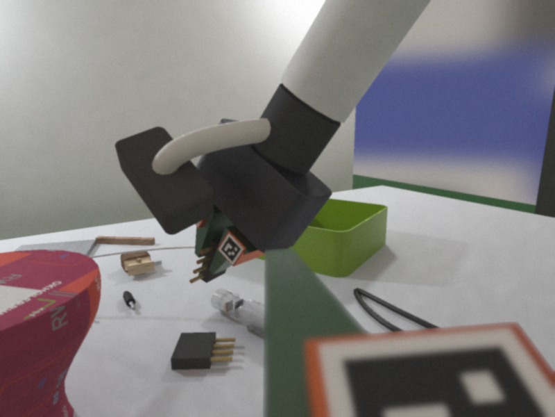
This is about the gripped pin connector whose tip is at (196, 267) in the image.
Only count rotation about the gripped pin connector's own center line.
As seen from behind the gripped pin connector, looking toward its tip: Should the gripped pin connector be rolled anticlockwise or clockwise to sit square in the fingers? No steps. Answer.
Anticlockwise
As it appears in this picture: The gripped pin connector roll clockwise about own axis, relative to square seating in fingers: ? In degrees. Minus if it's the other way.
-14
